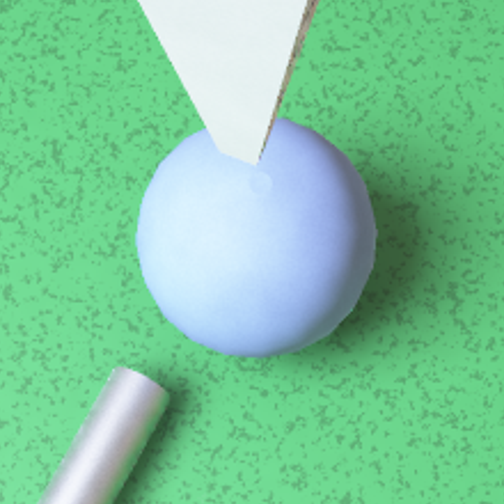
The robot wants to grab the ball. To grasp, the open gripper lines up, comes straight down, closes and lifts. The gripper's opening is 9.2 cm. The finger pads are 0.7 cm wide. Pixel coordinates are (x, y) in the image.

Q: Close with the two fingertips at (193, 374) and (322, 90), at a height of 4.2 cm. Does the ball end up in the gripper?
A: Yes.
